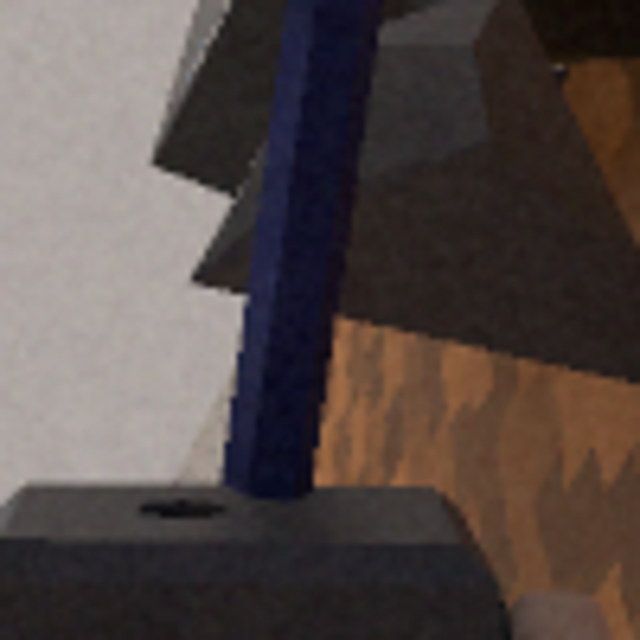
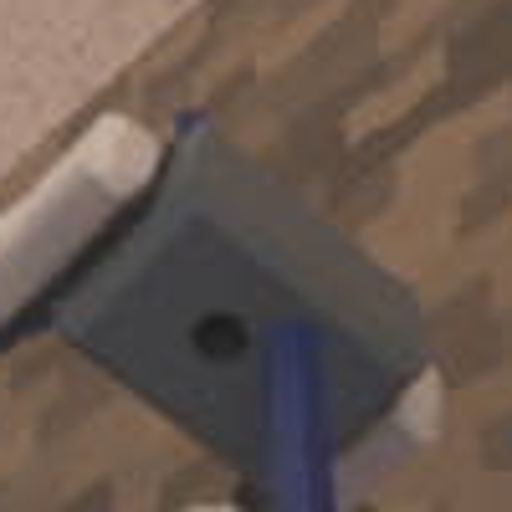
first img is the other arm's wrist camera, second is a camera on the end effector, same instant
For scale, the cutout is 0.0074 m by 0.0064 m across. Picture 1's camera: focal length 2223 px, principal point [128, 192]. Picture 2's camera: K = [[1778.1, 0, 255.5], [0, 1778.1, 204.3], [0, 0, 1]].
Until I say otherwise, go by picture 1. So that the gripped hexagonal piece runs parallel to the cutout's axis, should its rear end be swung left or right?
left
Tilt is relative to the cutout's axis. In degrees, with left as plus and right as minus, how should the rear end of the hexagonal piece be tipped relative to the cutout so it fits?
+7°
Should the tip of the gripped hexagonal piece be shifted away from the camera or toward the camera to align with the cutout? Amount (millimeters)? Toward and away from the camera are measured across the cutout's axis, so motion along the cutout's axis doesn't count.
5 mm toward
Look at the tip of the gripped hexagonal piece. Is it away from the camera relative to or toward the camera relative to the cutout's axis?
away
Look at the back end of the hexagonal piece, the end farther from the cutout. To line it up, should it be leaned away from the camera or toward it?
Away
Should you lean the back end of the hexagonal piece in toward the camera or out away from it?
away
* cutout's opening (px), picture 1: [182, 509]
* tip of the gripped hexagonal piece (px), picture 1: [265, 488]
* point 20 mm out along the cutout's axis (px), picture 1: [183, 240]
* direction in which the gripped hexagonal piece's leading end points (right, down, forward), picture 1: [-0.13, 0.98, 0.15]
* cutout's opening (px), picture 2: [219, 338]
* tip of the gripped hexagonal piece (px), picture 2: [290, 341]
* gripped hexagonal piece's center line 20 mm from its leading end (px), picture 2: [298, 448]
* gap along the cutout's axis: 1 mm
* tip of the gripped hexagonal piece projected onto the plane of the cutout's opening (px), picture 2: [290, 338]
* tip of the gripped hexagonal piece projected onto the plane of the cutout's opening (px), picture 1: [265, 496]
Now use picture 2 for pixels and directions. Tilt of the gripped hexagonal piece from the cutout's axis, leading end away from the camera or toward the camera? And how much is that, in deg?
9° toward
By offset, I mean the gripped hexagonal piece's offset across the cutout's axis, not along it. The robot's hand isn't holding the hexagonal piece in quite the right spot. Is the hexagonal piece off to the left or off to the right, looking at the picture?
It's off to the right.
